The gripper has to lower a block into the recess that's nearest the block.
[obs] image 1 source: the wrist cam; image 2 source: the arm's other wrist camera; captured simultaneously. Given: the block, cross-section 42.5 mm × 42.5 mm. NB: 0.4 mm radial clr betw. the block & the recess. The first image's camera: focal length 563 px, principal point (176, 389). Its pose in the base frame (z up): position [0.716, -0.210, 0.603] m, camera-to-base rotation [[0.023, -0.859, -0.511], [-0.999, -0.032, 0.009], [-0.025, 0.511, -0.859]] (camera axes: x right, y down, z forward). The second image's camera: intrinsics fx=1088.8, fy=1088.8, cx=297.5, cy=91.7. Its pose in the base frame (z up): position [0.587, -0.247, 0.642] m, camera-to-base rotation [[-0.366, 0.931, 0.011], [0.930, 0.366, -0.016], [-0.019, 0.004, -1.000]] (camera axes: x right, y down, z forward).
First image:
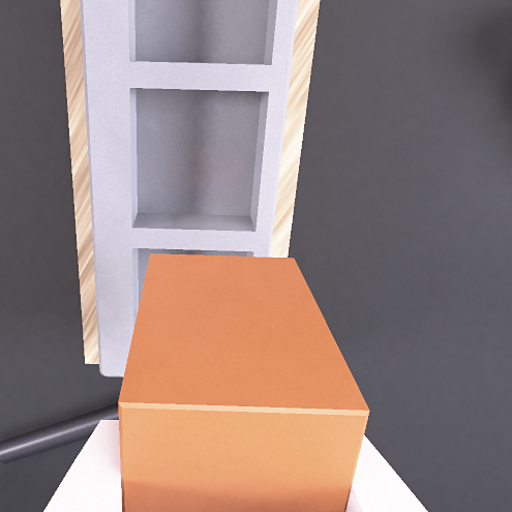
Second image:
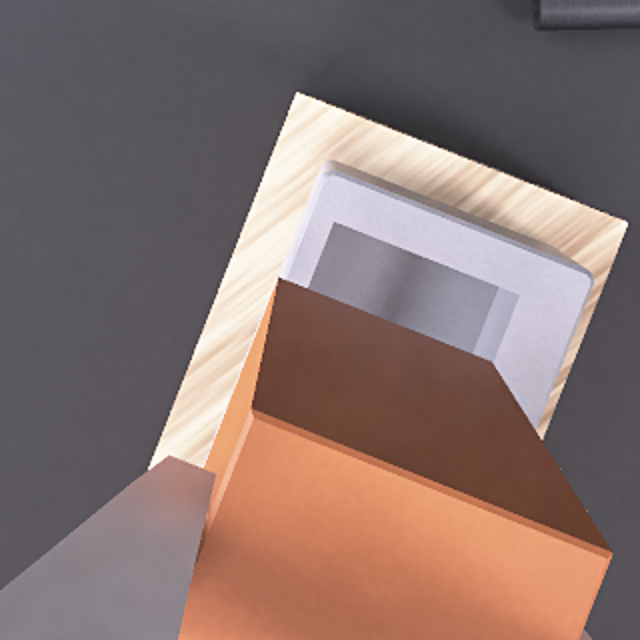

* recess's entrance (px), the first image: (191, 306)
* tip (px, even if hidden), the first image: (217, 321)
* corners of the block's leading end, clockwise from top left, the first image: (152, 255), (291, 259), (275, 379), (152, 375)
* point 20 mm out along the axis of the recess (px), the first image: (190, 328)
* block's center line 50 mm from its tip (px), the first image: (225, 406)
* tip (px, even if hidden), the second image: (343, 424)
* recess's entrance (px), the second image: (390, 350)
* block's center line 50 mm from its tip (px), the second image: (351, 534)
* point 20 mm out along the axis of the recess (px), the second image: (396, 375)
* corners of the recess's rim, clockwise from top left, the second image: (333, 221), (520, 295), (446, 480), (261, 406)
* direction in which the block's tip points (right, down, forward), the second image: [0.02, 0.00, 1.00]
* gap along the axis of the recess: 33.6 mm
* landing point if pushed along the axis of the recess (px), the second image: (339, 376)
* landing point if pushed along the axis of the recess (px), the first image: (214, 283)
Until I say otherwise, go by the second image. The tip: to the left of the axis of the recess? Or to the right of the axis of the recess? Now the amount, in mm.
left, 11.0 mm
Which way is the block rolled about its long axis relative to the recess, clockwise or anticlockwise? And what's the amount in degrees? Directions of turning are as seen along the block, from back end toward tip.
0 deg
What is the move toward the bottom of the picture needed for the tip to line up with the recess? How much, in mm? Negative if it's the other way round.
-5.6
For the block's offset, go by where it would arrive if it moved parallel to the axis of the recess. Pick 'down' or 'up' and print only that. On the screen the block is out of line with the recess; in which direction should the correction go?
up
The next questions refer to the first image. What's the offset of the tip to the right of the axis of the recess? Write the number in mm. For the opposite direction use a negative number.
+8.9
